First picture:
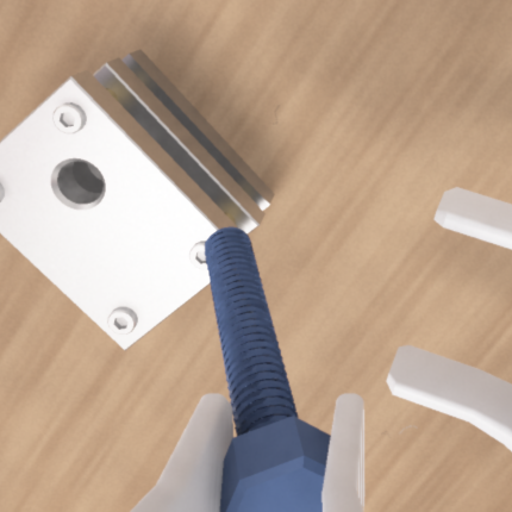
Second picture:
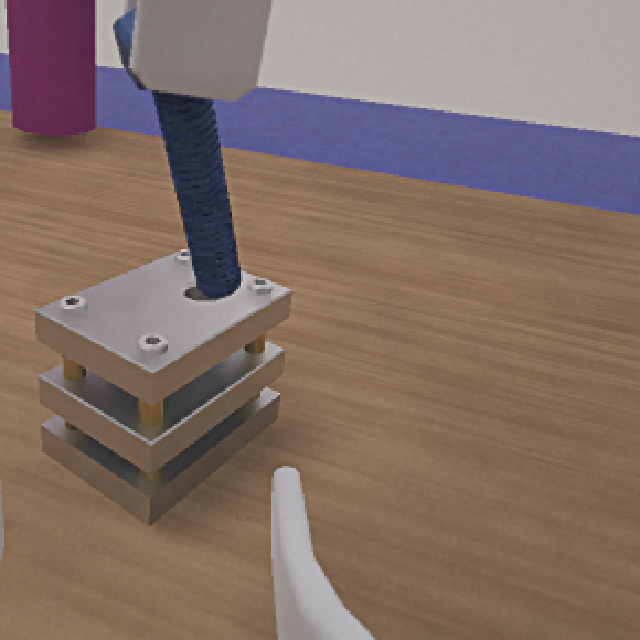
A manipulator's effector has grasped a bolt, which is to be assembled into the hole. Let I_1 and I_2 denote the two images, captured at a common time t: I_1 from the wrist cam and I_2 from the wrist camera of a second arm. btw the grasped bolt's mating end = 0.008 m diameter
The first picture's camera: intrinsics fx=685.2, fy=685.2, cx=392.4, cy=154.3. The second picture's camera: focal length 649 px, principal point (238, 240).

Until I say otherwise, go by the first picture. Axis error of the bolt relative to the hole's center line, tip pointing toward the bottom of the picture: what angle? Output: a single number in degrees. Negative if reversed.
-15
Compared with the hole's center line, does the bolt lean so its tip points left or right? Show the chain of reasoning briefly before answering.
Tip at (227, 244)
30 mm back along its center line: (257, 381)
If it were straight, that would be at (172, 341)
The difference has a component of 75.3 px right
At about 7.65 px/mm, that's 75.3 / 7.65 = 9.8 mm
Its back end leans asin(9.8 / 30) = 19° that way, so its tip points left
Answer: left
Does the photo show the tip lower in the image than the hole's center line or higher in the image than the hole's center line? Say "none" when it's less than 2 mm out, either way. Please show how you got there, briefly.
Tip at (227, 244), hole at (78, 184)
Gap along the axis ≈ 18.1 mm
Pushed straight in, it lands at (248, 206)
Its miss has a component of 22.0 px toward the bottom of the picture
Scale that way ≈ 4.89 px/mm
Offset = 22.0 / 4.89 = 4.5 mm
Answer: lower
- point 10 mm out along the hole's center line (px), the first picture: (53, 202)
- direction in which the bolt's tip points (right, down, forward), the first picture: [-0.33, -0.51, 0.80]
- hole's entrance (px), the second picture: (203, 290)
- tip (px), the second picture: (219, 282)
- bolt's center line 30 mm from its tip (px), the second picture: (191, 139)
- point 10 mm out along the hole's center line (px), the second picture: (206, 250)
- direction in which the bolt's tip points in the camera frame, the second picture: [0.11, 0.71, 0.70]
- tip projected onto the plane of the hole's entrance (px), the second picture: (213, 371)
